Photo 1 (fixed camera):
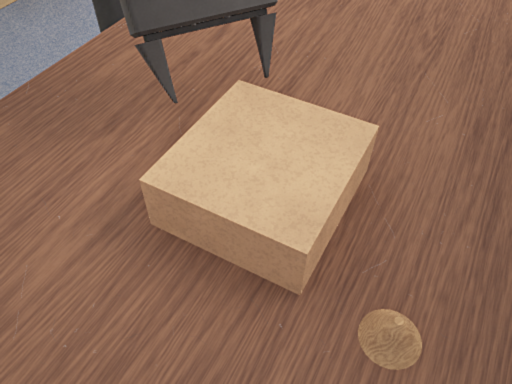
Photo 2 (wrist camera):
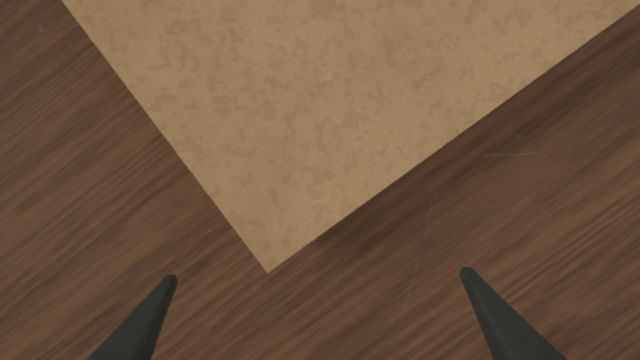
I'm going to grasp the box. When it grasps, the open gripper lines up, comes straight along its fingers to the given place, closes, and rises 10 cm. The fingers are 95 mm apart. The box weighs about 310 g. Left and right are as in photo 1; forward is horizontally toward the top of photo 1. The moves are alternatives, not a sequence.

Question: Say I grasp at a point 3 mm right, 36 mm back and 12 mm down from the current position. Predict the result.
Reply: A finger hits the box on the way in.

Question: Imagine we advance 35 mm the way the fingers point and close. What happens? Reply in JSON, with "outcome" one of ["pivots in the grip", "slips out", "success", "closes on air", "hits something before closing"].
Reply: {"outcome": "slips out"}
